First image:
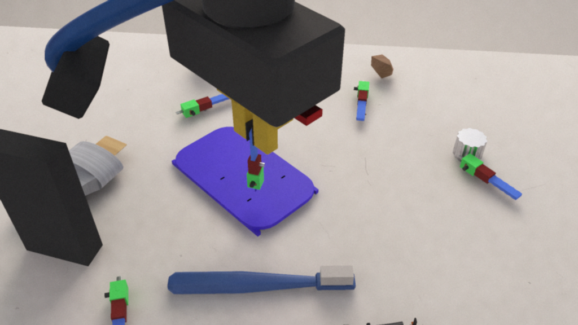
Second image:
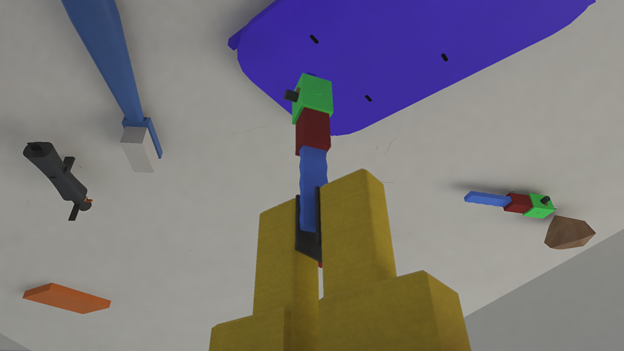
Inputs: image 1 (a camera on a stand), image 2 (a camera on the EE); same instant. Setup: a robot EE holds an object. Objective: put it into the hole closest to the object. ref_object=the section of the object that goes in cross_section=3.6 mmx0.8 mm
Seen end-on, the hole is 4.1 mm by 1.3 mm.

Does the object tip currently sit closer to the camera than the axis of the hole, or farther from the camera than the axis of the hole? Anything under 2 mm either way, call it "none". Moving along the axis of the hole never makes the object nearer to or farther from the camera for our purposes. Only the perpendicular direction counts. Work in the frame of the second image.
Farther
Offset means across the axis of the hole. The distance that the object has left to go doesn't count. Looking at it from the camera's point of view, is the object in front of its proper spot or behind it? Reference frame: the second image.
behind
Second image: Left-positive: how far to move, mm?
-1.2 mm
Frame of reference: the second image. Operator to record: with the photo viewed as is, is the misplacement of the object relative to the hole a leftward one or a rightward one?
Leftward
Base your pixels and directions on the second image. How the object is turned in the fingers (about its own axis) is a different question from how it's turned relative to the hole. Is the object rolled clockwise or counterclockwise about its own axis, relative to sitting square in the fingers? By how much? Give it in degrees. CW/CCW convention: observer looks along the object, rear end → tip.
30 deg counterclockwise
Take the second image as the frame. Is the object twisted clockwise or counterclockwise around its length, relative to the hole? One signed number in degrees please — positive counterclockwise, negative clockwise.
30
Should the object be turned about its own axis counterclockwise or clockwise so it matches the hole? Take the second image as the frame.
Clockwise
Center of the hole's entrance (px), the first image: (249, 199)
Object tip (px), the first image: (256, 190)
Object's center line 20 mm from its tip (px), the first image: (255, 170)
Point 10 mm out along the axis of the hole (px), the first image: (248, 190)
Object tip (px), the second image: (311, 74)
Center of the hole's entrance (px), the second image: (314, 39)
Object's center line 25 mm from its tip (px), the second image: (312, 130)
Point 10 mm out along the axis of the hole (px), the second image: (314, 58)
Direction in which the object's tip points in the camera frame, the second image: [-0.01, -0.82, 0.58]
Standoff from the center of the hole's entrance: 11.1 mm
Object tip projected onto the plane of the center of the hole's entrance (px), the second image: (310, 52)
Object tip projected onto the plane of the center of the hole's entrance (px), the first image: (256, 200)
